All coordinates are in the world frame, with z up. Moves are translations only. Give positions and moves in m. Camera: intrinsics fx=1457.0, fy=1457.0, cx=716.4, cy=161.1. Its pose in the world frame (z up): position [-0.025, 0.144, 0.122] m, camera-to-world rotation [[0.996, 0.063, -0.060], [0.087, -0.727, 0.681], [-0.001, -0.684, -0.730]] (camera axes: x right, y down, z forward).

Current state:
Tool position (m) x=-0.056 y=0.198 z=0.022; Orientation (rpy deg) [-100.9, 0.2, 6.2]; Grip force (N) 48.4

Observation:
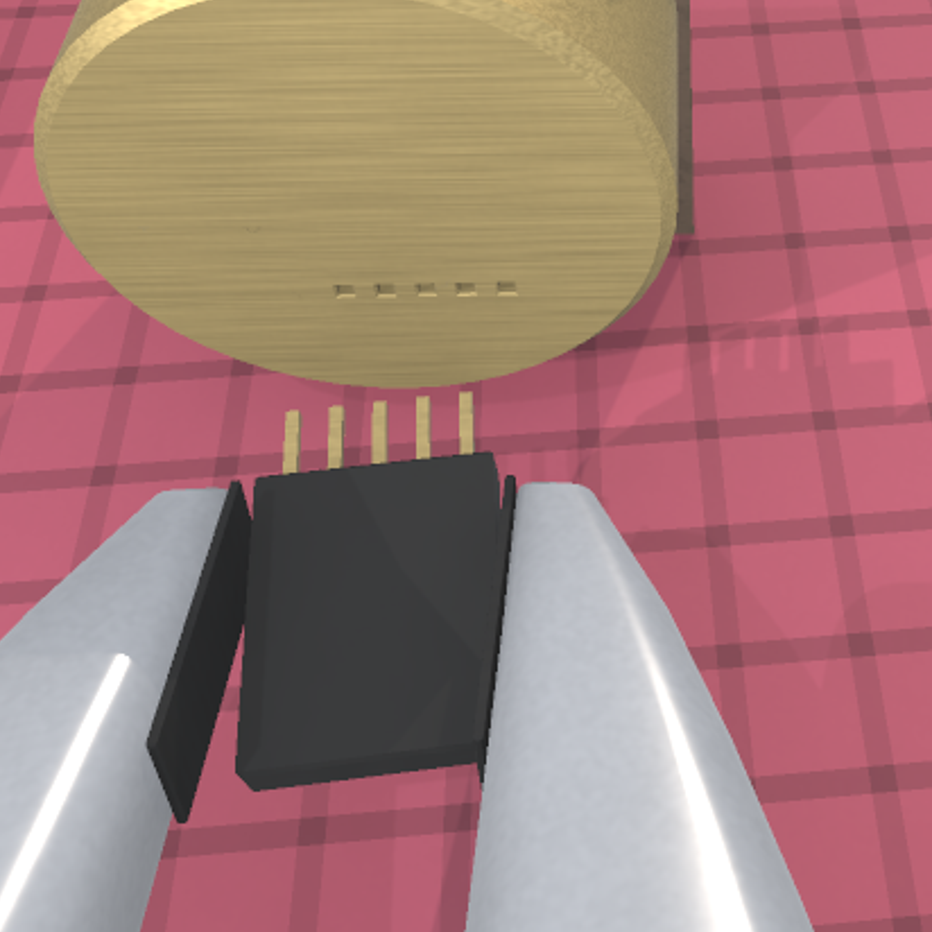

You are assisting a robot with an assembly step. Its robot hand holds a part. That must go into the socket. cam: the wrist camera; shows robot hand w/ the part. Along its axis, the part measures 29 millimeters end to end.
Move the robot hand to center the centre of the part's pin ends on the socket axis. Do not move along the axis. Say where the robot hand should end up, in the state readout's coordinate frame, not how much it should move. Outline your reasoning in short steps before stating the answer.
Now at x=-0.056 y=0.198 z=0.022
Move by x=0.003 y=0.000 z=0.001
x: -0.056 + 0.003 = -0.053
y: 0.198 + 0.000 = 0.198
z: 0.022 + 0.001 = 0.023
Answer: x=-0.053 y=0.198 z=0.023

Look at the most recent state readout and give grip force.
48.4 N
